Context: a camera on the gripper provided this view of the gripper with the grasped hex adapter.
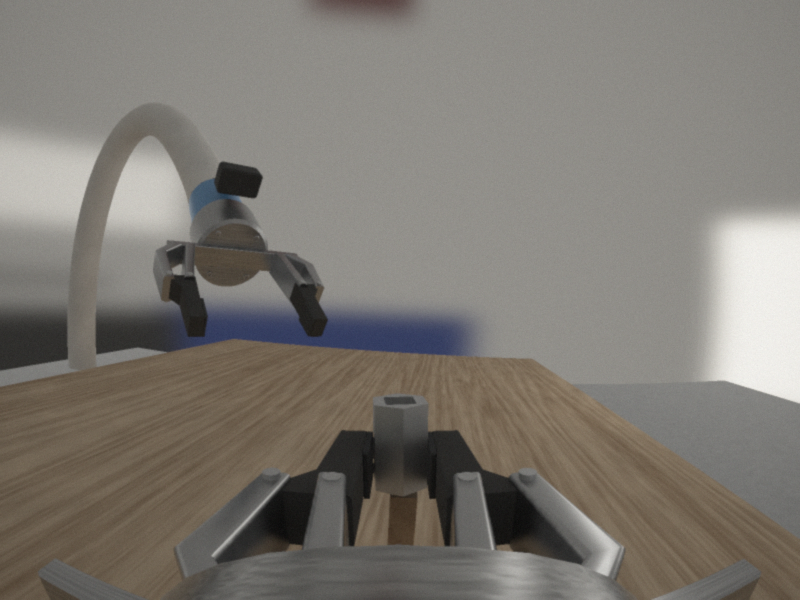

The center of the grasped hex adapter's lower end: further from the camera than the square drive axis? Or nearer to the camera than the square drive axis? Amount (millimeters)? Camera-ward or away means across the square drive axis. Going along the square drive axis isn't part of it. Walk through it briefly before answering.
Leading end at [399, 483], square drive at [403, 491]
Gap along the axis ≈ 3.3 mm
Pushed straight on, it lands at [399, 491]
Its miss has a component of 0.7 px nearer to the camera
Scale that way ≈ 1.35 px/mm
Offset = 0.7 / 1.35 = 0.5 mm
Answer: Nearer, 0.5 mm
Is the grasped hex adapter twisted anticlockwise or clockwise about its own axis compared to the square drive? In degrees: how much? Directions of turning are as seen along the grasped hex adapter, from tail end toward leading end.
Anticlockwise, 7°
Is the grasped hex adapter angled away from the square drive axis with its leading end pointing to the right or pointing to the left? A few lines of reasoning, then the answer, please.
Leading end at [399, 483]
30 mm back along its center line: [399, 402]
If it were straight, that would be at [404, 402]
The difference has a component of 4.6 px to the left
At about 3.07 px/mm, that's 4.6 / 3.07 = 1.5 mm
Its tail end leans asin(1.5 / 30) = 3° that way, so its leading end points to the right
Answer: Right
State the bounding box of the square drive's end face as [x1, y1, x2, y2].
[389, 484, 417, 498]
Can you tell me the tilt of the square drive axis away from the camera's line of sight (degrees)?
61°
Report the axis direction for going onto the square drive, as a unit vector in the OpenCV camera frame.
[-0.05, 1.00, 0.01]
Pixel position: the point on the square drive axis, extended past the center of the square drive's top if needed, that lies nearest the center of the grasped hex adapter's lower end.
[404, 483]
